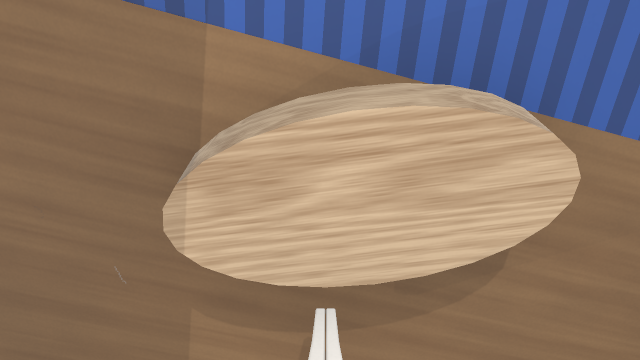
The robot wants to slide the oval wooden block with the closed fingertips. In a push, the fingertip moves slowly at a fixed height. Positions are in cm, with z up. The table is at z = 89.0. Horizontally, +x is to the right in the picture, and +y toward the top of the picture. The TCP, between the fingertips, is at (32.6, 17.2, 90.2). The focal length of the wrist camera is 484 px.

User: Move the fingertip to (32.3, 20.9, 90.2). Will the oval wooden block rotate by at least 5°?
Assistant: Yes.
